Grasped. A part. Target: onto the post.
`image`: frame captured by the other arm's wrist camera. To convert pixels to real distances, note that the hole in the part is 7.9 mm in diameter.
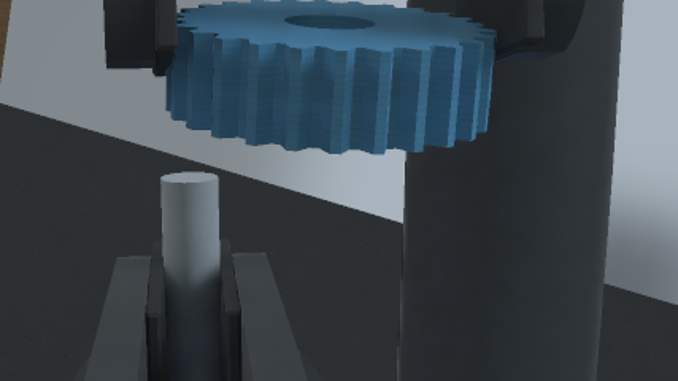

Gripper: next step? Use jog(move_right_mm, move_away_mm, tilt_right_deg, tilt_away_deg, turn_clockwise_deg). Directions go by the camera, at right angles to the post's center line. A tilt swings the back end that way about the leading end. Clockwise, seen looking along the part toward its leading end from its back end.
jog(-13.5, 28.7, -3, 6, 0)
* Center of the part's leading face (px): (324, 111)
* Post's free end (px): (189, 177)
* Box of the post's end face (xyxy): [160, 172, 217, 182]
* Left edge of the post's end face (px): (160, 177)
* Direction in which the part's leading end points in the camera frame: [-0.03, 0.97, 0.25]
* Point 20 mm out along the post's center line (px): (184, 1)
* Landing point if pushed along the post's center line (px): (325, 235)
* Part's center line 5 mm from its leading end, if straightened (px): (324, 54)
